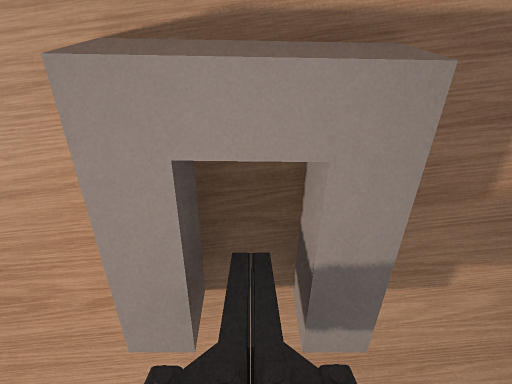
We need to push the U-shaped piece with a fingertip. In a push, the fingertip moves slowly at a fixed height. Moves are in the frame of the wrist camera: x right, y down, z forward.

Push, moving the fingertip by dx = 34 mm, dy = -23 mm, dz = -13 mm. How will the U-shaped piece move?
It slides, and turns counterclockwise by about 20° (seen from above).
